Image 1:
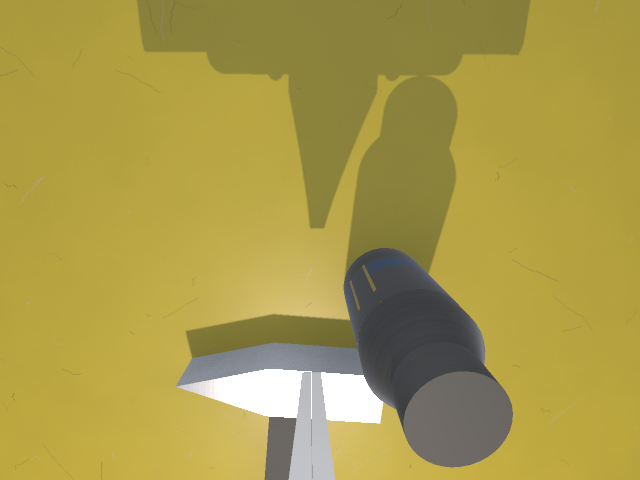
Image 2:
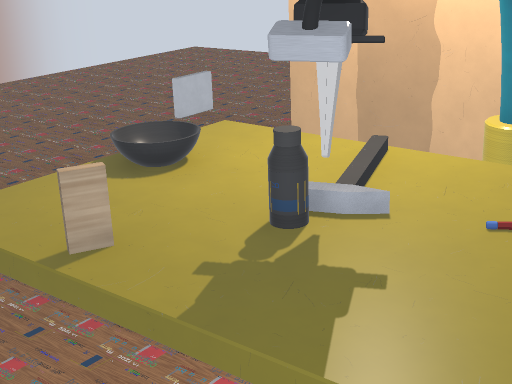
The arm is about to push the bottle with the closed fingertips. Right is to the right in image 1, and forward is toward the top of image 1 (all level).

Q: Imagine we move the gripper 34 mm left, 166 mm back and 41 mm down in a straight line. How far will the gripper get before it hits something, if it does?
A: All the way
